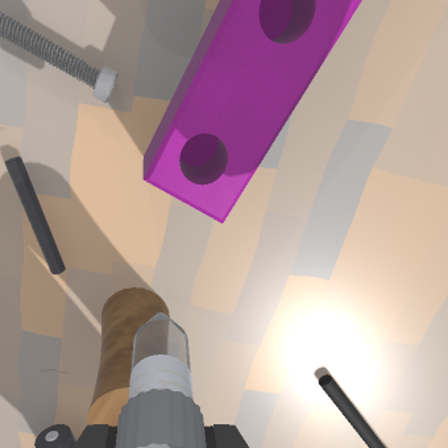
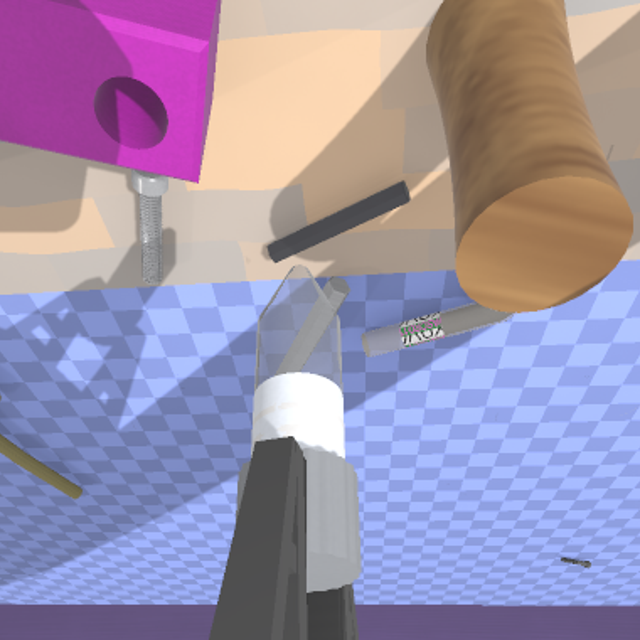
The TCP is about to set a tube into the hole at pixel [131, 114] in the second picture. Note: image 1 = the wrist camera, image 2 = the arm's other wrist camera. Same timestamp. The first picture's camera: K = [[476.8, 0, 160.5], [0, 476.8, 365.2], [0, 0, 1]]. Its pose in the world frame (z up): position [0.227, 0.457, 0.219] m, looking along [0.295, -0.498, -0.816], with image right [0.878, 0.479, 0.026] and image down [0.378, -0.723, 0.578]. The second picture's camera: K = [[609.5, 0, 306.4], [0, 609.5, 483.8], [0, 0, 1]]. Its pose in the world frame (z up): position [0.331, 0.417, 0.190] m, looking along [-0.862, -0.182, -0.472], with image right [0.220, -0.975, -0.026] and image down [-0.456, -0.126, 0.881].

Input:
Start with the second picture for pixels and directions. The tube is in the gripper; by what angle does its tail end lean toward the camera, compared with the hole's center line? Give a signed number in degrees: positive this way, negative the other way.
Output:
-1
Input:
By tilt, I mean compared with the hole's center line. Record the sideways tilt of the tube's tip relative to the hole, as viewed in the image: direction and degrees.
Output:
Left, 2°
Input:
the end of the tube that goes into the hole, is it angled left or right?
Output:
left
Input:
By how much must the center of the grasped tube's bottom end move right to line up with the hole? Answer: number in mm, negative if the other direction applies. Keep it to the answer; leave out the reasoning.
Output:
-33
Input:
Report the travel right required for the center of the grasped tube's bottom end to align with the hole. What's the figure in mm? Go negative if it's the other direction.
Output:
-33
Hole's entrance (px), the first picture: [203, 159]
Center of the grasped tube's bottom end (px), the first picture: [160, 318]
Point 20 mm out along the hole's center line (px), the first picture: [211, 177]
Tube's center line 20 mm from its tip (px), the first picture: [160, 363]
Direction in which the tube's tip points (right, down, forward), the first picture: [0.00, -0.59, 0.80]
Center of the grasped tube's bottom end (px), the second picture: [299, 272]
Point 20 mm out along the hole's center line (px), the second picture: [112, 183]
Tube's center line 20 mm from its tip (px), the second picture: [298, 368]
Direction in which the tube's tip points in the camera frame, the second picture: [0.00, -0.89, 0.46]
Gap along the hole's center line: 36 mm
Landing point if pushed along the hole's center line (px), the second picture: [305, 139]
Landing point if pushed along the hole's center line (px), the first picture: [158, 261]
